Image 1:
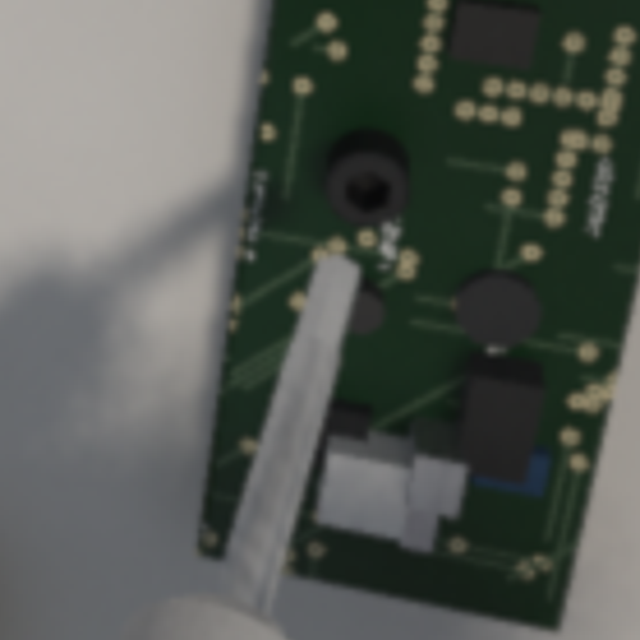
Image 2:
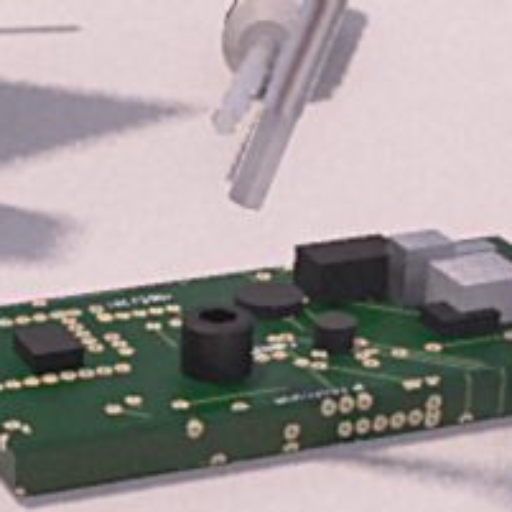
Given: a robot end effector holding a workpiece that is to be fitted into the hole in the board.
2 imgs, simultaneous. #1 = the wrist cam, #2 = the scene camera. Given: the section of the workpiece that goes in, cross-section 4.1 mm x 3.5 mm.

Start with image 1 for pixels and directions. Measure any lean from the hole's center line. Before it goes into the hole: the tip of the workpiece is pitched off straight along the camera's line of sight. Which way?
Toward the lens

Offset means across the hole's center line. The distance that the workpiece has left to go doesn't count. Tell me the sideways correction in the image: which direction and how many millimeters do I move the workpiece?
Right, 2.2 mm

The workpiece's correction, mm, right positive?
2.2 mm

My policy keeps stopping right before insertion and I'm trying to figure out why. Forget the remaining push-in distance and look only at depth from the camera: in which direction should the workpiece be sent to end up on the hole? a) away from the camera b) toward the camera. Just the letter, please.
b

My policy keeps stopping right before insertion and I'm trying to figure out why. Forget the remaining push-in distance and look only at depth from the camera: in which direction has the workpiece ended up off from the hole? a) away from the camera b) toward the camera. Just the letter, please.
a

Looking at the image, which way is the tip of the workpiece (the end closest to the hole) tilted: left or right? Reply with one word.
right
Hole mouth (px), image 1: (367, 192)
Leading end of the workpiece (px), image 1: (339, 269)
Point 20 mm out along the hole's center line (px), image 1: (366, 301)
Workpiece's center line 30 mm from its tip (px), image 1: (256, 549)
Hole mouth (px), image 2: (217, 315)
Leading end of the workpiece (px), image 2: (244, 201)
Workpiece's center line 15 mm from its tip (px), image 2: (301, 61)
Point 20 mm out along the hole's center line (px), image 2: (224, 125)
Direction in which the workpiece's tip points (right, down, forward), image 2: [-0.32, 0.81, 0.50]
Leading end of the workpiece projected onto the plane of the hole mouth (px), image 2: (239, 321)
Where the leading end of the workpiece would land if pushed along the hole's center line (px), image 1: (342, 202)

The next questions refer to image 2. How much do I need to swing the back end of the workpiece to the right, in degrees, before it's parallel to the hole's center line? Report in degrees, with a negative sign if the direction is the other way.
-19

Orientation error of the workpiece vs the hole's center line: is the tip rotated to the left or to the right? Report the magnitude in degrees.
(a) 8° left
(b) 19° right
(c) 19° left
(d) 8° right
c
